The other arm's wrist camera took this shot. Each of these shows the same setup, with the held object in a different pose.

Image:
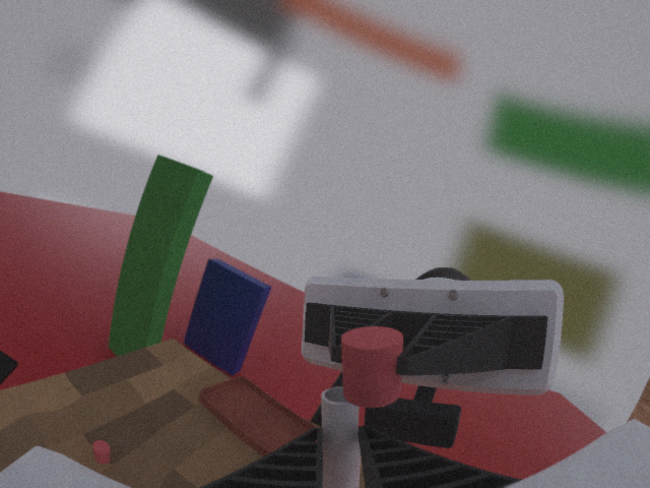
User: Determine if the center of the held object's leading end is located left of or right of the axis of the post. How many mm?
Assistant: Right, 11 mm
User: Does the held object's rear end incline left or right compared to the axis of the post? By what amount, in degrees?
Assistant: Left, 2°

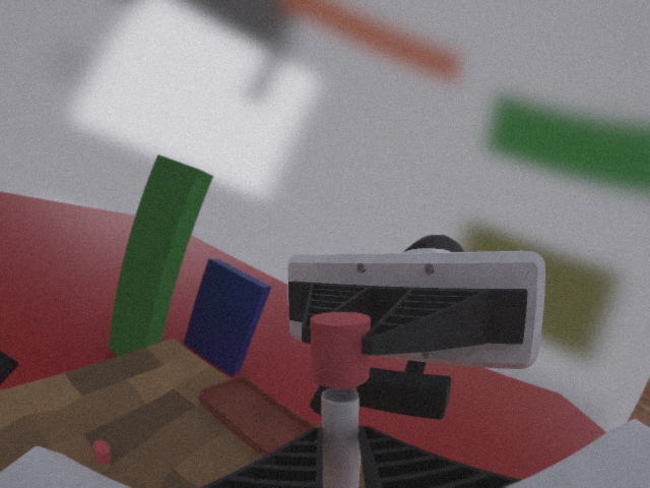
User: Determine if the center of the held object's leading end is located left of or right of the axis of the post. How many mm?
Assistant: 0 mm
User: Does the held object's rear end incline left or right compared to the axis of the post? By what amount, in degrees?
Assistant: 0°

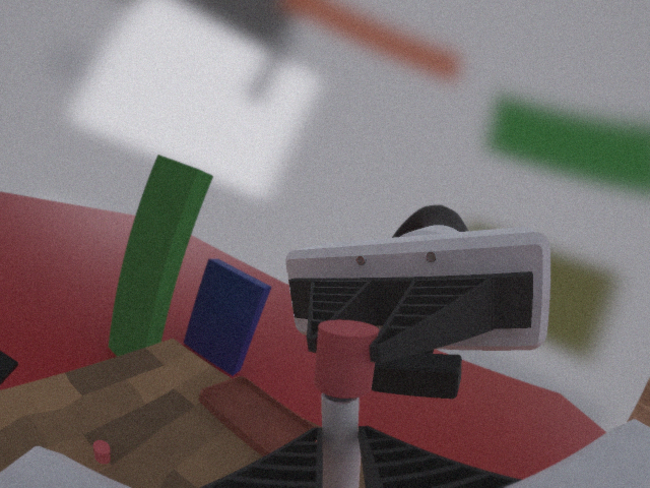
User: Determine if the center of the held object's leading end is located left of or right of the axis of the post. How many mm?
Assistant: Right, 1 mm
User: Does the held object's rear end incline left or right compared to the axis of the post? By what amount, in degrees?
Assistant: Right, 5°

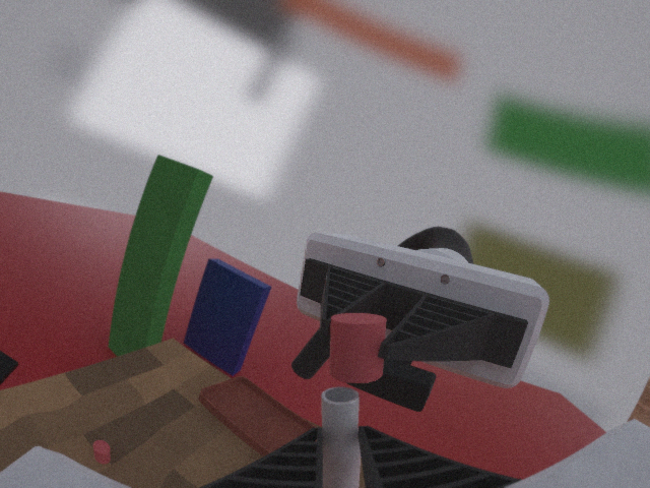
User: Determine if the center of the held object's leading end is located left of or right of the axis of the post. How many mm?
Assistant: Right, 5 mm
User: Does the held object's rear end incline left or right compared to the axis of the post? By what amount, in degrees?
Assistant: Right, 2°

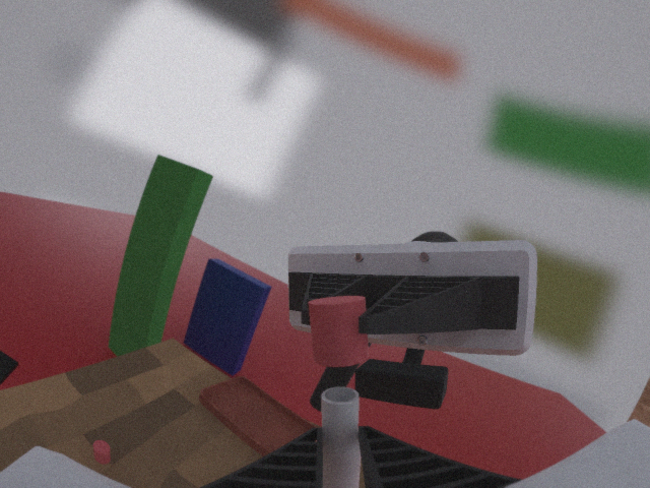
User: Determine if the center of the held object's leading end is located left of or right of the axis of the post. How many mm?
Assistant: 0 mm
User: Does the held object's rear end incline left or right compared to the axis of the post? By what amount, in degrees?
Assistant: Left, 4°

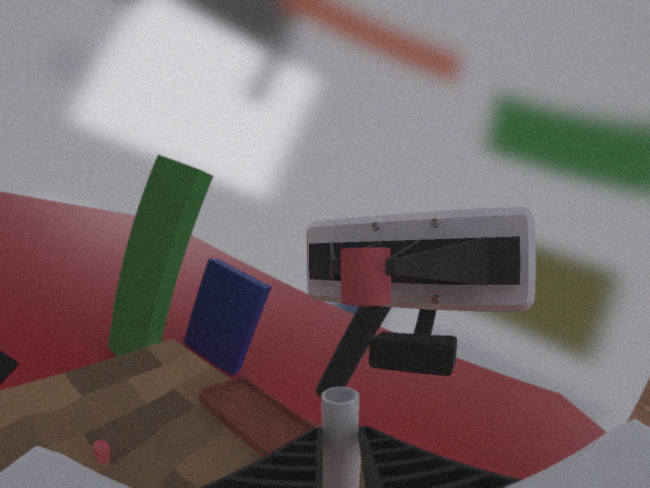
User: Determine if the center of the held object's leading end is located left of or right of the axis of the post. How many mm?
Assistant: Right, 9 mm
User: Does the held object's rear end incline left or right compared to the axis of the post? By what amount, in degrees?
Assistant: 0°

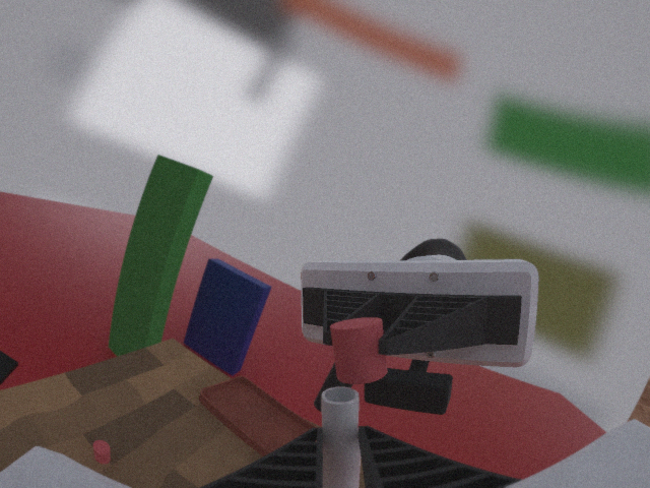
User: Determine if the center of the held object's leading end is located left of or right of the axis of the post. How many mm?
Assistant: Right, 8 mm
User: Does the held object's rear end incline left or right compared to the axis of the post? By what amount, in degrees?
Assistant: Left, 7°

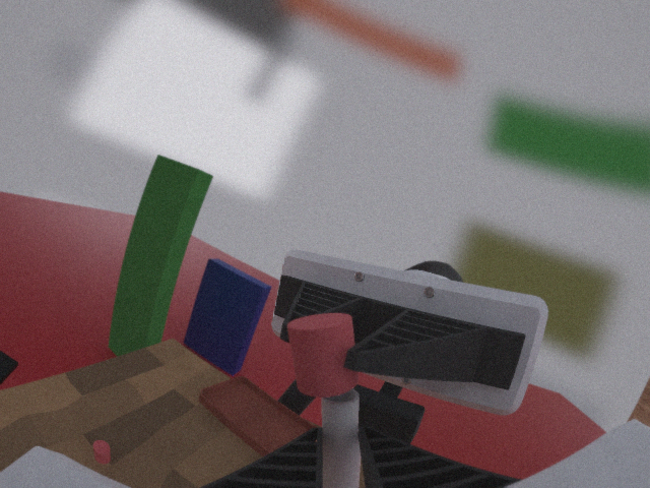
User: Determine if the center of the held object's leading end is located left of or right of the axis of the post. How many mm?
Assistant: Left, 4 mm
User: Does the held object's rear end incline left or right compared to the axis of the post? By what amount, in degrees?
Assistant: Left, 7°
